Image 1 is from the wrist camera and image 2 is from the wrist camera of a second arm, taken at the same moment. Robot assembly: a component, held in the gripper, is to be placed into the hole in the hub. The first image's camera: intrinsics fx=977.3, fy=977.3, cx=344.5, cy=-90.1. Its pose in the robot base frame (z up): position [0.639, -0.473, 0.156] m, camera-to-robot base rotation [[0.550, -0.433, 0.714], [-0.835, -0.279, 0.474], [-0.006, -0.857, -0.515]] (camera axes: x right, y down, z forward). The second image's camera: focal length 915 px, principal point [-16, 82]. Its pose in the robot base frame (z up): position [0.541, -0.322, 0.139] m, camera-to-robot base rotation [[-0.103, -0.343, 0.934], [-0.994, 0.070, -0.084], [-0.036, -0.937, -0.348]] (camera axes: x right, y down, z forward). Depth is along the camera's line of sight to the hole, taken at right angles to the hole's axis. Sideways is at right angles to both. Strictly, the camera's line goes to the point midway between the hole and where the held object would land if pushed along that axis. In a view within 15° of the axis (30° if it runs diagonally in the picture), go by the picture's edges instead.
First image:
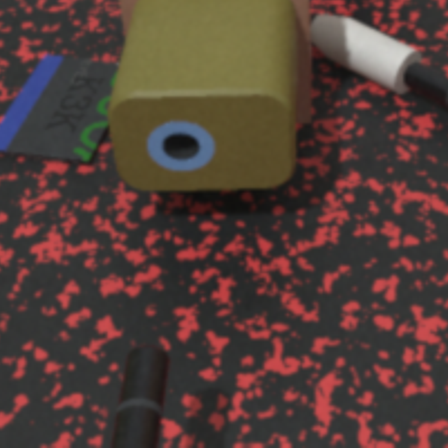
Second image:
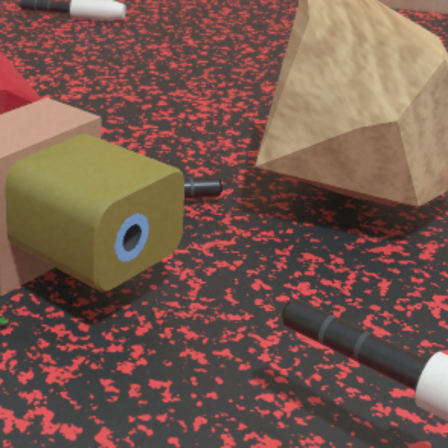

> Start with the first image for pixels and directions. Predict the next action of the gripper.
It's lined up and straight, so slide it straight in.
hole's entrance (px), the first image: [181, 146]
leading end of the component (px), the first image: [149, 353]
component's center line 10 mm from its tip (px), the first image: [138, 418]
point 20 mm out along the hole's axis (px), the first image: [167, 232]
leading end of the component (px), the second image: [287, 310]
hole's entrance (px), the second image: [132, 237]
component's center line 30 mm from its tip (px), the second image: [429, 379]
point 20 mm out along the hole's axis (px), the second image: [199, 269]
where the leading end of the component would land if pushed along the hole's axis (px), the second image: [132, 237]
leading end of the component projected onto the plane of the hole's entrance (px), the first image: [181, 147]
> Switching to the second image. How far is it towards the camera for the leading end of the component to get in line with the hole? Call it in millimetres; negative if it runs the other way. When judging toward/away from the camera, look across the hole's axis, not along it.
+0.2
